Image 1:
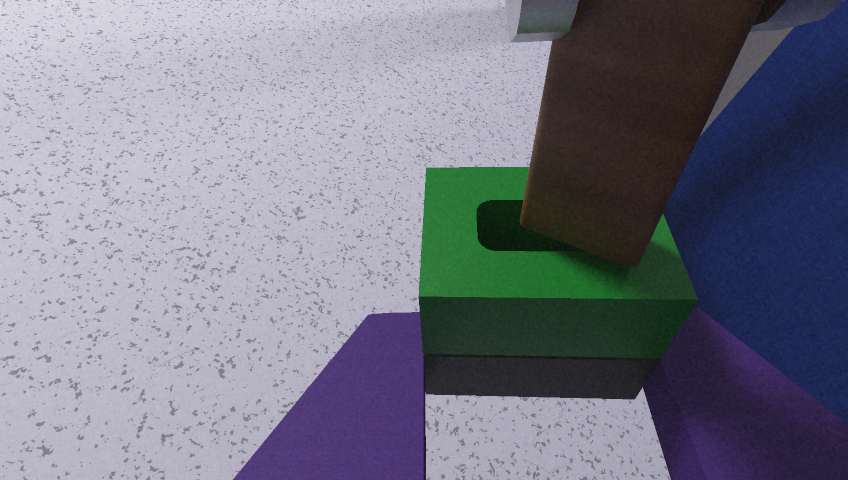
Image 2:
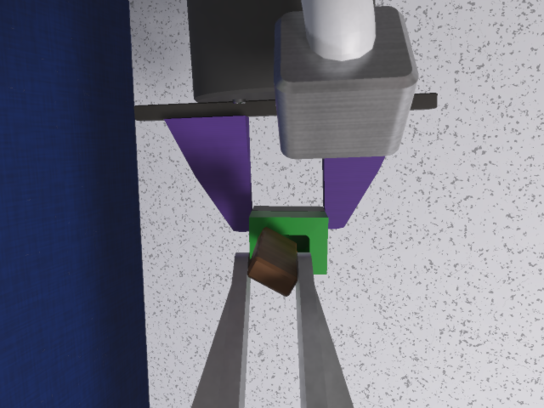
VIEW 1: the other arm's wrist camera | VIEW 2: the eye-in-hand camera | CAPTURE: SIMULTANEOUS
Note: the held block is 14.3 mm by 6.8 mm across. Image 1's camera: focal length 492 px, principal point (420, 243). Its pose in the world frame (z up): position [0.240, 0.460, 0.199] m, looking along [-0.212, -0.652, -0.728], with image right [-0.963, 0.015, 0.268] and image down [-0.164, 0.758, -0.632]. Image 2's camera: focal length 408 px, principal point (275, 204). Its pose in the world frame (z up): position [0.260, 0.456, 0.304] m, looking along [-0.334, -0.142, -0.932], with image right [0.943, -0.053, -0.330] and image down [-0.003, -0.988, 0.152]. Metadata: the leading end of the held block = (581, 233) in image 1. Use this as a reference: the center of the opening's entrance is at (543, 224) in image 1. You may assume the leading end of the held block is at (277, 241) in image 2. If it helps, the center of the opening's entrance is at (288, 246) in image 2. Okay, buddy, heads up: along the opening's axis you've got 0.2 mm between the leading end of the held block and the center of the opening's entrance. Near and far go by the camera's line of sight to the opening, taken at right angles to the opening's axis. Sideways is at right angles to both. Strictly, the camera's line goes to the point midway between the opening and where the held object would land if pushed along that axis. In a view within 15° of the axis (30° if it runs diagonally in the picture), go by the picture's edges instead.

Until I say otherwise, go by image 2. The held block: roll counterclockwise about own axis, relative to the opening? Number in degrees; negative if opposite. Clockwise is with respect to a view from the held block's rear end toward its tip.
-28
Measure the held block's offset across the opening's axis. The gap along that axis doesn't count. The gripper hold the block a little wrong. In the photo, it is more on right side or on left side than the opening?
Left side
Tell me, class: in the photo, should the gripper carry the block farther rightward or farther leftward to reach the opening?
It should carry it farther rightward.
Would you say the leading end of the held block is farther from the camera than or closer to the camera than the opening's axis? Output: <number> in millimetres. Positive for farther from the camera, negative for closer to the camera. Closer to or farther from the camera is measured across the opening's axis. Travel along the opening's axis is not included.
-1.7
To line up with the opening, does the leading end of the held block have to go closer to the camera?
no
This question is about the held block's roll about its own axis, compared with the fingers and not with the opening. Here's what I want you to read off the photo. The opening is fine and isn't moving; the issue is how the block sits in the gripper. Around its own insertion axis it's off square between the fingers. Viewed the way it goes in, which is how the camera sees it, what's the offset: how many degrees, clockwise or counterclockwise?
28 degrees clockwise
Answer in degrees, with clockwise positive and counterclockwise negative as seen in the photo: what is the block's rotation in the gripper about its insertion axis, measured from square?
+28°
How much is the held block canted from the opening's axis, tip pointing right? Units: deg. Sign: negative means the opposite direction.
1
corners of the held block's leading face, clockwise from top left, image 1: (540, 203), (639, 239), (627, 266), (525, 227)
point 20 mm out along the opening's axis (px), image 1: (573, 75)
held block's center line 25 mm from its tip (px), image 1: (647, 27)
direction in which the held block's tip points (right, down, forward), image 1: [0.02, 0.67, 0.74]
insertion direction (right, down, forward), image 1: [0.04, 0.67, 0.74]
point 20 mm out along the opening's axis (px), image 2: (288, 262)
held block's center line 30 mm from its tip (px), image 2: (273, 267)
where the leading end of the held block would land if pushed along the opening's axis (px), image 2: (277, 241)
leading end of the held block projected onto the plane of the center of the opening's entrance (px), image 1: (581, 234)
